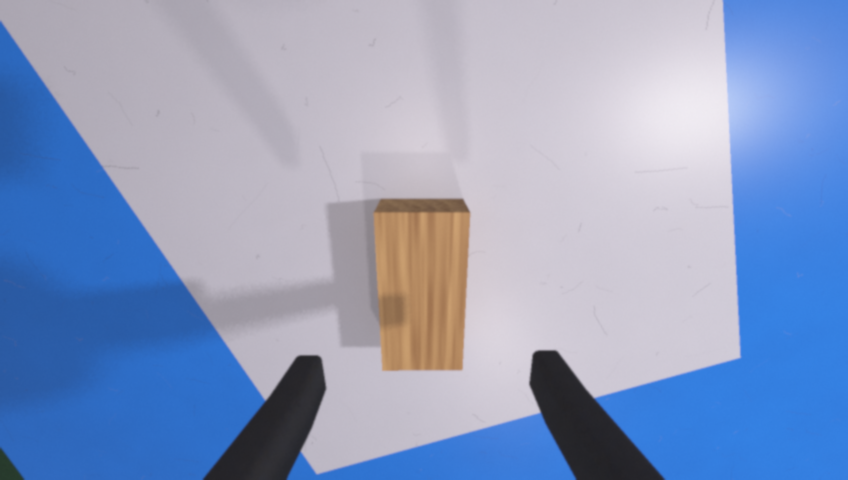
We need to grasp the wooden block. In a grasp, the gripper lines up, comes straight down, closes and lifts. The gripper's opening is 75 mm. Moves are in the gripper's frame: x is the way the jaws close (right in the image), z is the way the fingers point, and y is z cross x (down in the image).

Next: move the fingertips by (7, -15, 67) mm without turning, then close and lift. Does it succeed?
Yes.

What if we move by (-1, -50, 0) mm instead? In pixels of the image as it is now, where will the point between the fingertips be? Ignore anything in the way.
(420, 244)

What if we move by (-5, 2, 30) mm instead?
(414, 326)

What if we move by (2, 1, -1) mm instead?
(431, 377)

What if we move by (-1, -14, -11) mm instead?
(425, 362)
